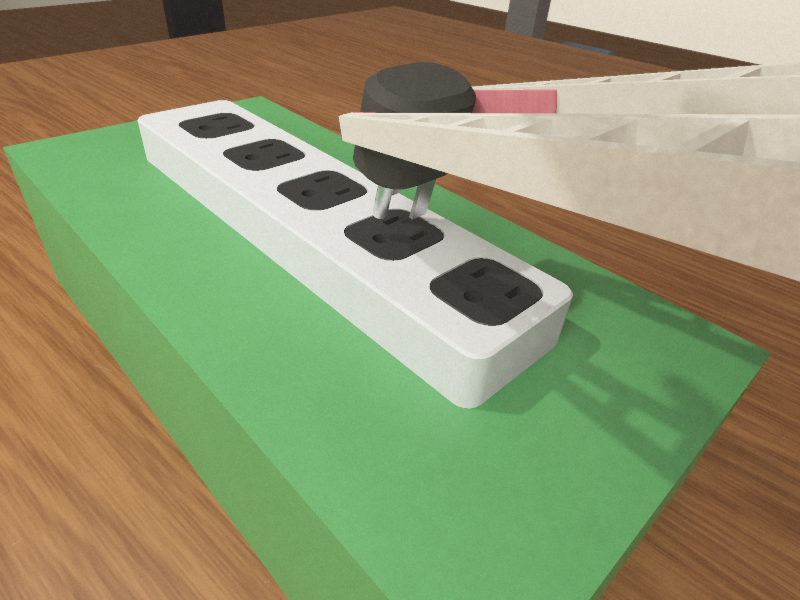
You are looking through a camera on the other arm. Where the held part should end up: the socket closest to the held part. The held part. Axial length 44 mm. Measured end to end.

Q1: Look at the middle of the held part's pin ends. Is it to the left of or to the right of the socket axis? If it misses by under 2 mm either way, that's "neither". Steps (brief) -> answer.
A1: Tip at (392, 210), socket at (394, 232)
Gap along the axis ≈ 7.9 mm
Pushed straight in, it lands at (391, 231)
Its miss has a component of 3.0 px left
Scale that way ≈ 3.01 px/mm
Offset = 3.0 / 3.01 = 1.0 mm
=> neither
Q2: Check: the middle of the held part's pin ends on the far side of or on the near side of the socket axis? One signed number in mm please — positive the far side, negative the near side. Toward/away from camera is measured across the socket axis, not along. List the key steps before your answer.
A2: Tip at (392, 210), socket at (394, 232)
Gap along the axis ≈ 7.9 mm
Pushed straight in, it lands at (391, 231)
Its miss has a component of 1.3 px to the far side
Scale that way ≈ 1.56 px/mm
Offset = 1.3 / 1.56 = 0.8 mm
=> 0.8
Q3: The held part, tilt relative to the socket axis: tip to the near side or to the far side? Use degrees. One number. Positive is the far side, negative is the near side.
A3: 8
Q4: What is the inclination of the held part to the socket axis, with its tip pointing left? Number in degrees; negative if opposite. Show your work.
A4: Tip at (392, 210)
30 mm back along its center line: (413, 126)
If it were straight, that would be at (398, 117)
The difference has a component of 15.1 px right
At about 3.49 px/mm, that's 15.1 / 3.49 = 4.3 mm
Its back end leans asin(4.3 / 30) = 8° that way, so its tip points left
=> 8
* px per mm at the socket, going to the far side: 1.6
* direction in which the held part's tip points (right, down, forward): [-0.20, 0.67, 0.71]
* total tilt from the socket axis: 12°
